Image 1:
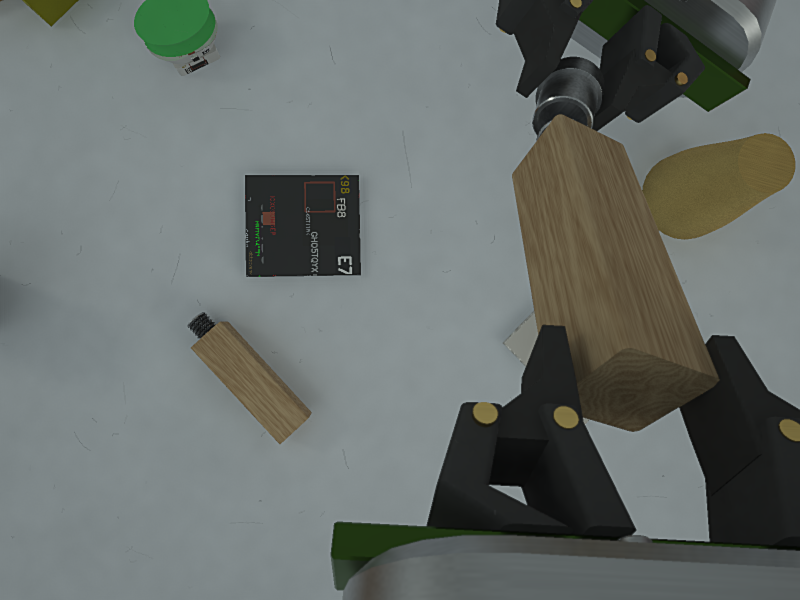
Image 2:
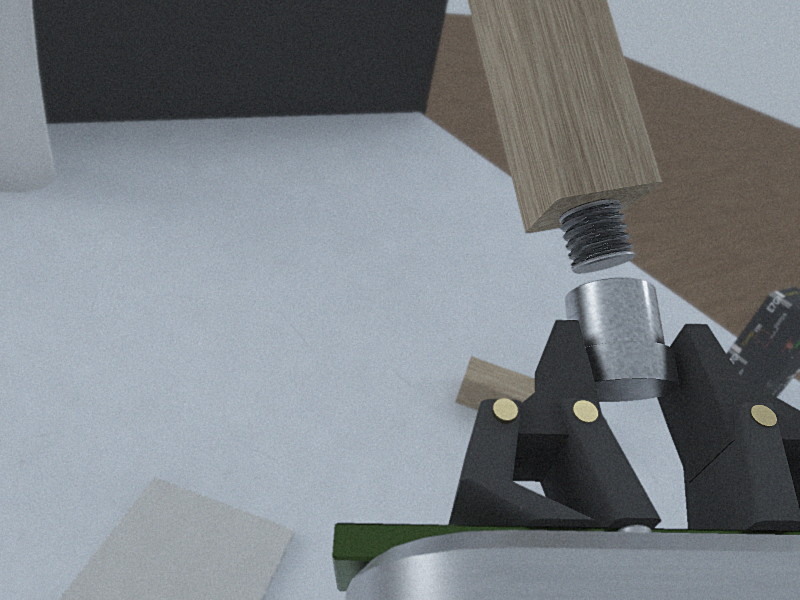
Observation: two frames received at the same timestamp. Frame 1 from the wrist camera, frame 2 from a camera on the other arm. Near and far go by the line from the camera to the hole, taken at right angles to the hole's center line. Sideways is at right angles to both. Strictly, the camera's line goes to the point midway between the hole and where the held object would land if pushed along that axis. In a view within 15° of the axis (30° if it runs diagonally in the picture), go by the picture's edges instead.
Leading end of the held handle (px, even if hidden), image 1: (559,137)
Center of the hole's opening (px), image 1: (561,123)
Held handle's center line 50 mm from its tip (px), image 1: (586,233)
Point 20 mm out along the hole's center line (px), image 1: (553,158)
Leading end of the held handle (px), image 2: (603,265)
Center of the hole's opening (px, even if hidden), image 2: (608,294)
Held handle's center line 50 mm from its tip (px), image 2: (554,85)
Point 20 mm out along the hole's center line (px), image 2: (599,222)
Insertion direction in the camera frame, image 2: [-0.02, 0.93, -0.38]
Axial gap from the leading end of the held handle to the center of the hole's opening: 8 mm
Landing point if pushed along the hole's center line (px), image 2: (607,294)
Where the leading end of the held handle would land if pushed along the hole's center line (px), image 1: (562,123)

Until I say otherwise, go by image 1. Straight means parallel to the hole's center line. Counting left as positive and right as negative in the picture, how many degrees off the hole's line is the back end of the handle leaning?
-16°

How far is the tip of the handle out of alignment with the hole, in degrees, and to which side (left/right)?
16 degrees, left

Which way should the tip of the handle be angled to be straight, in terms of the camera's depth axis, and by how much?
Toward the camera, 4°

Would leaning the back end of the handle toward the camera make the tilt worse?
Yes

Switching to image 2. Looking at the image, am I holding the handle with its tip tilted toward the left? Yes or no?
No

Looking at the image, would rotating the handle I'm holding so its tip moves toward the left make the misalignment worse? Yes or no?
No
